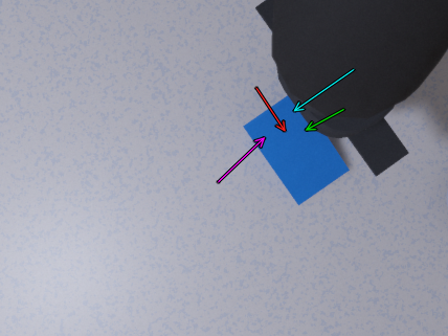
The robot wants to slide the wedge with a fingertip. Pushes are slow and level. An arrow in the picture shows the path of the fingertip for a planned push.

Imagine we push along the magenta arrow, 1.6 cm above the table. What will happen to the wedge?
It slides, and turns clockwise by about 5° (seen from above).
